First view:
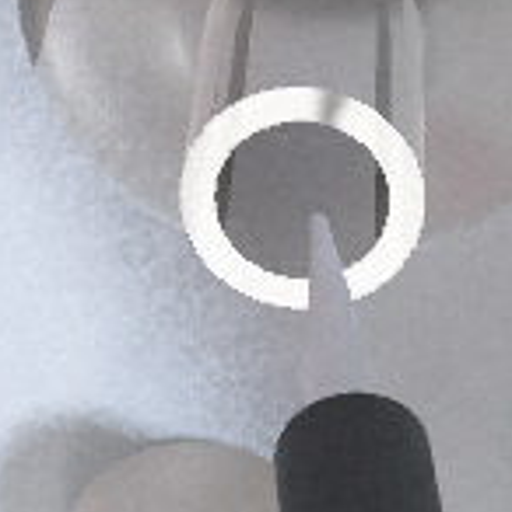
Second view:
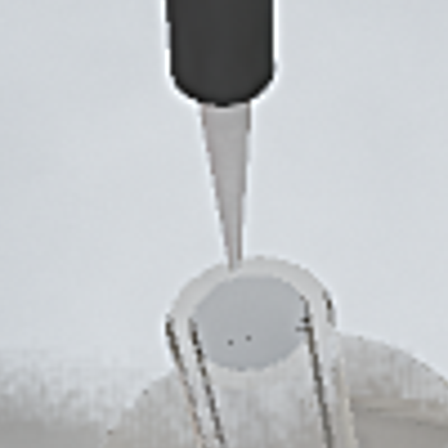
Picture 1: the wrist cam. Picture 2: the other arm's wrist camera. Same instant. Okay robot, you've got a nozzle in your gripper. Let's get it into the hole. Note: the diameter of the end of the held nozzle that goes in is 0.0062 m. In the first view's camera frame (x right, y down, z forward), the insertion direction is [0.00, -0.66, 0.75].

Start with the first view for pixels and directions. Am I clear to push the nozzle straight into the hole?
No. Swing the nozzle's tail end 6.1° left and 2.3° towards the camera, pivoting on its tip. Then slide it straight in.
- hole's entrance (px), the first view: (302, 201)
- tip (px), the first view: (318, 219)
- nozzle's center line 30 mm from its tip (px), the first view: (352, 453)
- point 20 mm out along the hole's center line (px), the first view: (293, 332)
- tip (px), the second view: (234, 267)
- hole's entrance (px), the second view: (249, 321)
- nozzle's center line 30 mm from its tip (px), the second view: (223, 72)
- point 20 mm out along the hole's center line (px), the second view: (224, 210)
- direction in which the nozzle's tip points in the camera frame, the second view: [-0.04, 0.61, 0.79]
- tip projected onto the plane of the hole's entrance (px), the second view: (243, 304)
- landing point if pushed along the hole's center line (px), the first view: (321, 176)
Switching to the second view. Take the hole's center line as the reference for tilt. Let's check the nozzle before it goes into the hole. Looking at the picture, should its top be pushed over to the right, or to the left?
Left
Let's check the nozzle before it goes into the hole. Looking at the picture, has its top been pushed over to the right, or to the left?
Right
